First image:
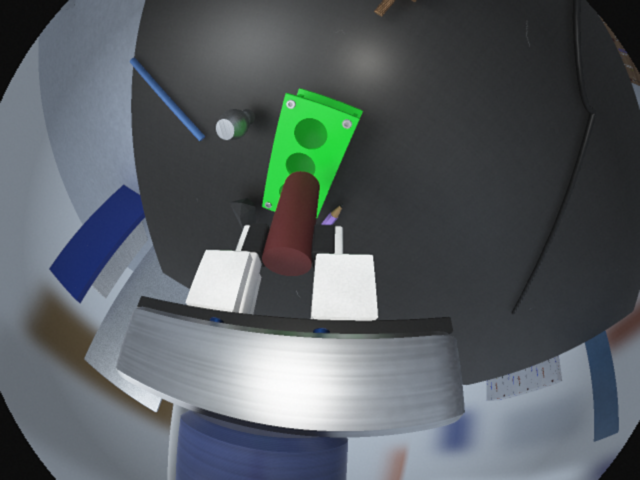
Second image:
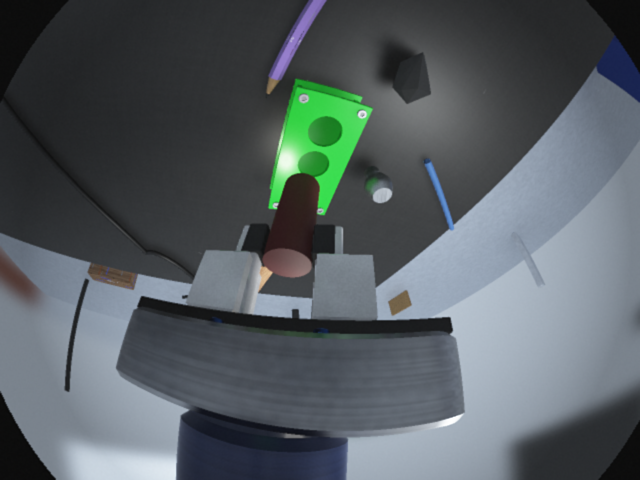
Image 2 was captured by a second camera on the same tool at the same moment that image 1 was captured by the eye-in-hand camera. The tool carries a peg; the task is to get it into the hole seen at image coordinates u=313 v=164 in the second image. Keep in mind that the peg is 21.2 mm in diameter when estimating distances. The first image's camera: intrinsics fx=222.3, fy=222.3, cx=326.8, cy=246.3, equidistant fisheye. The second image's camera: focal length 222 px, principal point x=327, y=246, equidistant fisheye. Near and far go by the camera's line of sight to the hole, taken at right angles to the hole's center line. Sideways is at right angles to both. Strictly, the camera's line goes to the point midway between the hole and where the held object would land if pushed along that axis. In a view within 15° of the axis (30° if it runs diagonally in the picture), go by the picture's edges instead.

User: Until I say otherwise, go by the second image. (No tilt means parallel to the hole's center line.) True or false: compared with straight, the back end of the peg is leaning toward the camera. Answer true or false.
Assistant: true
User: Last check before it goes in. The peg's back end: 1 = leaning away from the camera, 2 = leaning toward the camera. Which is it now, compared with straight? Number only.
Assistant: 2
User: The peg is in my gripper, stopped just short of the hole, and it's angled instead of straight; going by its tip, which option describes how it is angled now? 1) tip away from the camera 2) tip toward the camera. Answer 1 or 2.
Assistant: 1
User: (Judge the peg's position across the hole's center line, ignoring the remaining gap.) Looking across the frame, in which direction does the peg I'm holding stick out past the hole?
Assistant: To the left.
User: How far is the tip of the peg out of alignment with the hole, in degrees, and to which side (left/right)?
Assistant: 10 degrees, right
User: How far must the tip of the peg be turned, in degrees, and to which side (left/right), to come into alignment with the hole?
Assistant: 10 degrees, left
